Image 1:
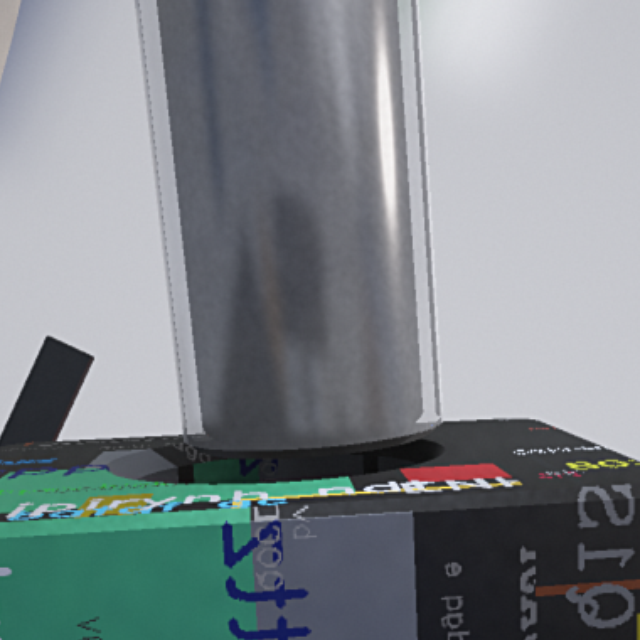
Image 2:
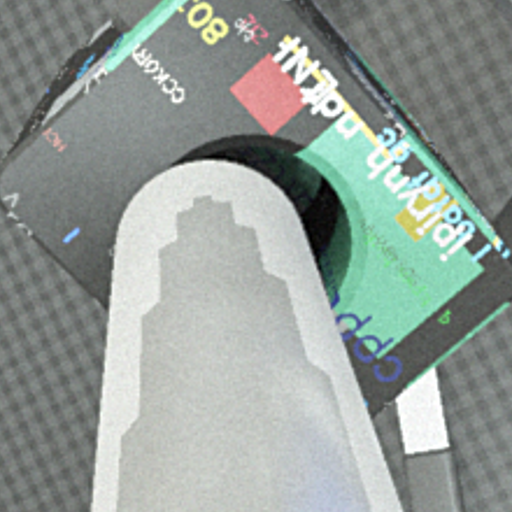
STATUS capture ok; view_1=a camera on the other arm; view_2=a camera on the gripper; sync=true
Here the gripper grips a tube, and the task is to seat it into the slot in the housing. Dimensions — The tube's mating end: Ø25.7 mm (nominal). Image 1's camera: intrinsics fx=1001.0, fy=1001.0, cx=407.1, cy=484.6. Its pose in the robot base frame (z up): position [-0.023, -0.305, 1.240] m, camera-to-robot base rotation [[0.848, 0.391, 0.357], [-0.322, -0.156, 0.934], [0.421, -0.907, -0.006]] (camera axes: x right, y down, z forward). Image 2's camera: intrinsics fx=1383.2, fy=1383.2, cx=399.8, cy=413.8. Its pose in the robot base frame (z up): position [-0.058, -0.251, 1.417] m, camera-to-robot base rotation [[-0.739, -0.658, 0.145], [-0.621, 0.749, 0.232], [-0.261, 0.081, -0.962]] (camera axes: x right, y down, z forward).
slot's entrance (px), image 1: [278, 454]
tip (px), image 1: [315, 437]
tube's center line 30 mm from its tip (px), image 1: [288, 121]
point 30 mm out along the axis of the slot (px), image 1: [259, 124]
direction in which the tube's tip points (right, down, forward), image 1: [0.07, 0.98, 0.20]
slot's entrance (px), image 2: [253, 248]
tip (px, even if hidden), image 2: [211, 251]
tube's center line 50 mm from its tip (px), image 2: [229, 390]
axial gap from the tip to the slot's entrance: 0.9 mm
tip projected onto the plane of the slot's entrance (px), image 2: [211, 250]
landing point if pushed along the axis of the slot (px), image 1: [315, 446]

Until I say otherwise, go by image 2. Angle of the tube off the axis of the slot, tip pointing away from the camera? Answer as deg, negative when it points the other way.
-1

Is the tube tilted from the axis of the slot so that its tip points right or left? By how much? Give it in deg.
left, 2 degrees

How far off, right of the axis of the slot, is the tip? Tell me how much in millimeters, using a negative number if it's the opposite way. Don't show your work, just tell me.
-5.7

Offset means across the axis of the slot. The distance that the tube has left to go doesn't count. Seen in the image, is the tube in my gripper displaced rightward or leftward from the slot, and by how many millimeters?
Leftward, 5.7 mm

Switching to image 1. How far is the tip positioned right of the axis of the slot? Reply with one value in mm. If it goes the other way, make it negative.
3.6

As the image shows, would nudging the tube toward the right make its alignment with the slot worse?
Yes
